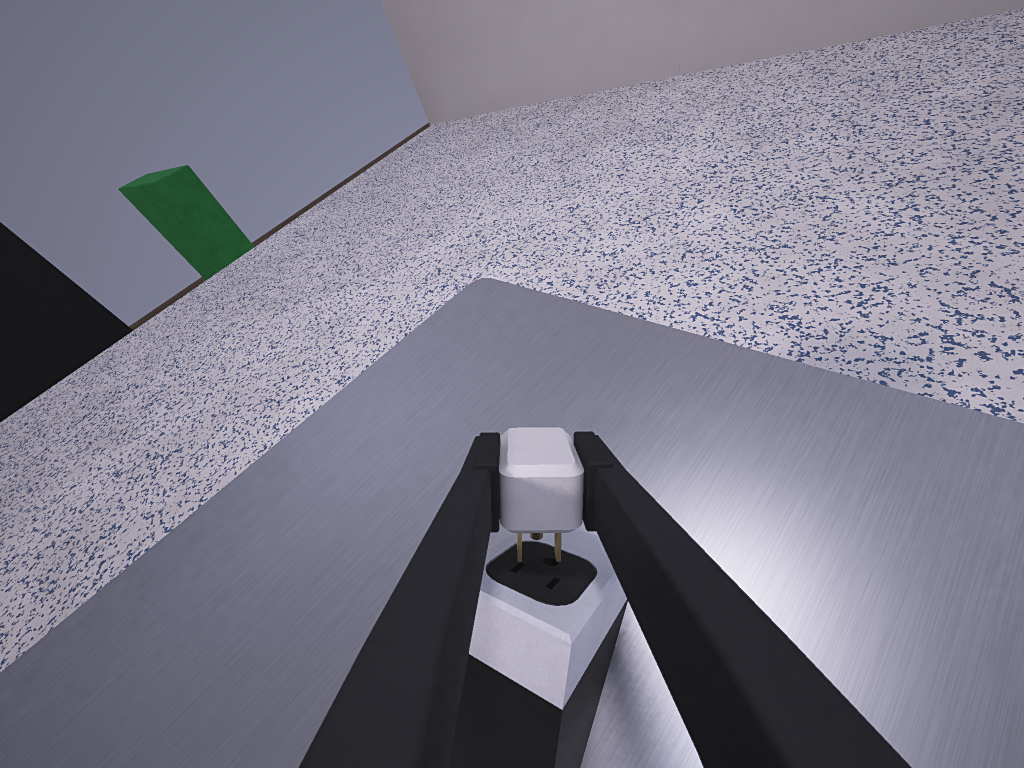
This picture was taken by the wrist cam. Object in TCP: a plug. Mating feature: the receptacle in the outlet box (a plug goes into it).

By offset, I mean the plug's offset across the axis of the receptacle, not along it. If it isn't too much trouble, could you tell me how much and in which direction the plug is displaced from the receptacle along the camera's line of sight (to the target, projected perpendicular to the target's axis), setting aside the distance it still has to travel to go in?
7.9 mm away from the camera
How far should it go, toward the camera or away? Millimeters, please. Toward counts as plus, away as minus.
+7.9 mm
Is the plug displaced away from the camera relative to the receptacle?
Yes
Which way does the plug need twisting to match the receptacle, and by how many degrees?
Clockwise, 32.0°
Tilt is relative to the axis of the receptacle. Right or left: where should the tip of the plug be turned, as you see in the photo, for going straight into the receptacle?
left
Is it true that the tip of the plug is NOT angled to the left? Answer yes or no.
yes
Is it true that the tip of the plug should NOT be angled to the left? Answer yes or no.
no
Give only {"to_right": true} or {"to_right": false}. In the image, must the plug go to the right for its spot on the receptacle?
{"to_right": true}
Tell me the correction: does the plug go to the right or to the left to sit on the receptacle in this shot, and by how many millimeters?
To the right, 2.6 millimeters
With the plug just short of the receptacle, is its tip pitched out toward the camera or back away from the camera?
Back away from the camera
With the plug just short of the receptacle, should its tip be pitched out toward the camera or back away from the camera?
Out toward the camera
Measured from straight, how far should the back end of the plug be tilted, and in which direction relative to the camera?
8.6°, away from the camera
